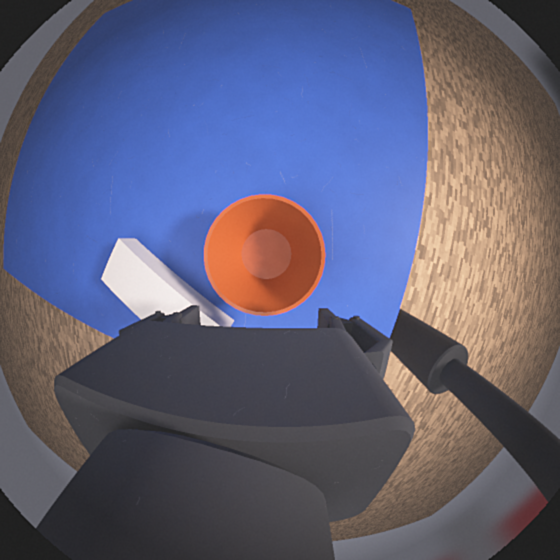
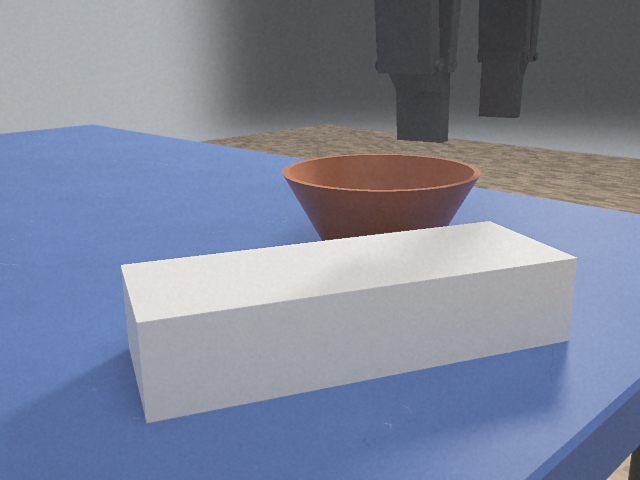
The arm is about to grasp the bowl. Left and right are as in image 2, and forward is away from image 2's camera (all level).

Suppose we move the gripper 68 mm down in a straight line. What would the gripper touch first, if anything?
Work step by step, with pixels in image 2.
Path of the gripper's tip: (465, 126) to (459, 255)
Height above the table: 72 mm to 4 mm
After 40 mm, a finger hits the plastic block at (437, 227).
Answer: The plastic block
